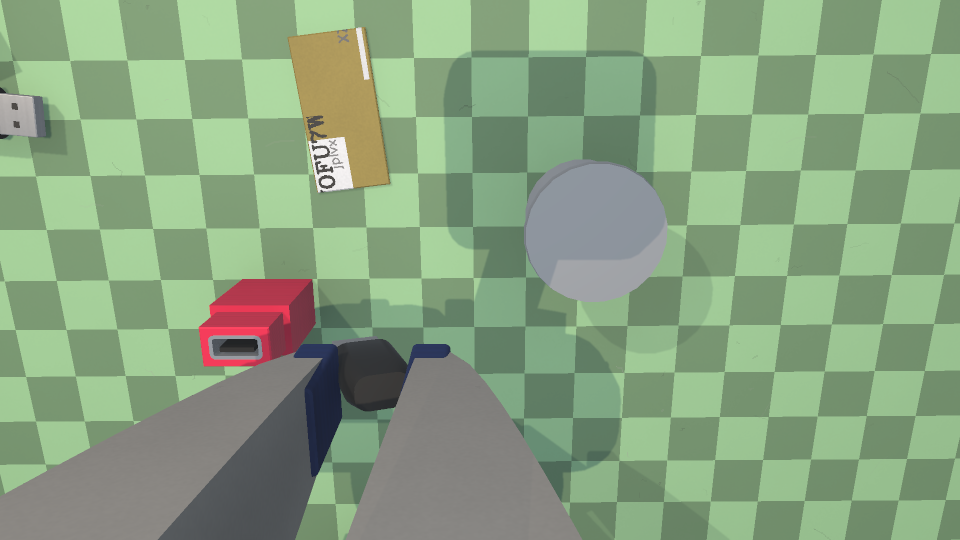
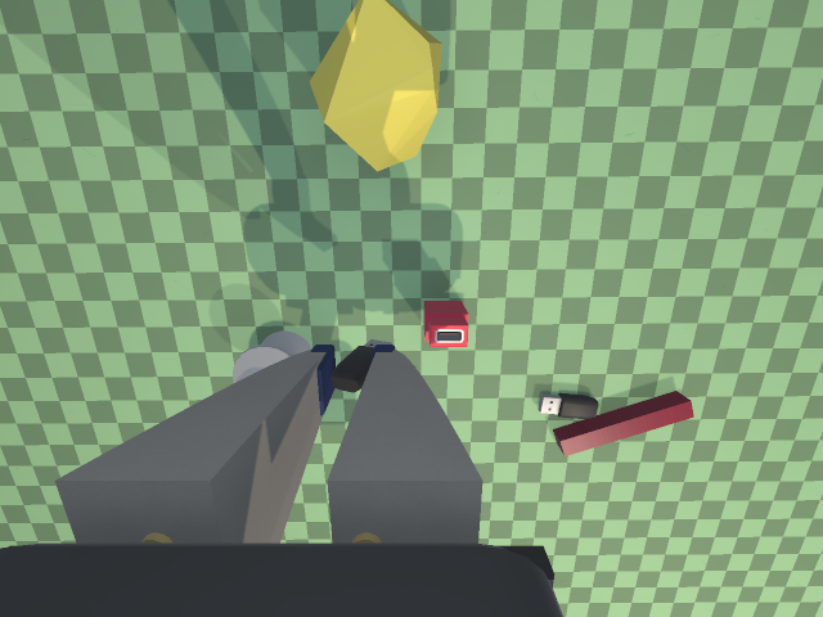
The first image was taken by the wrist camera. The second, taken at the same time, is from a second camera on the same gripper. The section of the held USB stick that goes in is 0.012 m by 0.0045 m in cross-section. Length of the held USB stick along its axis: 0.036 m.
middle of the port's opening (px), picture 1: [235, 347]
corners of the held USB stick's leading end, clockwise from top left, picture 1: [331, 340], [376, 335], [377, 351], [332, 357]
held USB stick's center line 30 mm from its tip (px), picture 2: [351, 375]
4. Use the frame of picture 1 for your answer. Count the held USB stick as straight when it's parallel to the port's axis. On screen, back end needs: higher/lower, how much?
Lower, 5°
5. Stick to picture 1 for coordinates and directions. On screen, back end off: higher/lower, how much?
Higher, 5°
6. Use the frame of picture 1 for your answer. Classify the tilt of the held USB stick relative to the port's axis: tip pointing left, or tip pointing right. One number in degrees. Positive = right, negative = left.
-21
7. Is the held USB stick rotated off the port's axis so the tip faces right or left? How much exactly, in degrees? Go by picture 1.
left, 21°
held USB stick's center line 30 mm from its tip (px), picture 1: [377, 383]
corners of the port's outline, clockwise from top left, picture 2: [437, 331], [461, 331], [461, 340], [436, 340]
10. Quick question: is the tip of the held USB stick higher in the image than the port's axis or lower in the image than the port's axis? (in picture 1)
higher
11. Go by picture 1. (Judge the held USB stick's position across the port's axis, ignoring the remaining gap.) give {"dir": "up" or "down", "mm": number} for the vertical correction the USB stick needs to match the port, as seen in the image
{"dir": "down", "mm": 2.5}
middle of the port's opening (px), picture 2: [449, 336]
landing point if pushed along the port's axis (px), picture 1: [358, 339]
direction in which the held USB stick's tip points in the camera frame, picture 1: [-0.35, -0.18, 0.92]
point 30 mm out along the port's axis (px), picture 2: [456, 361]
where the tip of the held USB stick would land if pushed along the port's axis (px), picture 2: [382, 340]
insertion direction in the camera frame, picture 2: [0.00, -0.28, 0.96]
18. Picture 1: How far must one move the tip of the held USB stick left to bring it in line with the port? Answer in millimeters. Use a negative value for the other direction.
34.0
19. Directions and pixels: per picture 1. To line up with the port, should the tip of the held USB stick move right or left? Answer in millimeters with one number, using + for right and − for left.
-34.0
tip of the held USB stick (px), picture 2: [381, 344]
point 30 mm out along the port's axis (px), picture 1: [187, 397]
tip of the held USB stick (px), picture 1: [354, 346]
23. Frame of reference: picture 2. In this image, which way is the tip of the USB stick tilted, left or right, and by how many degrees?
Right, 21 degrees
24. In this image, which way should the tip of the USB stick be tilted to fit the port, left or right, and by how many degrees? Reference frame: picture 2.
Left, 21 degrees
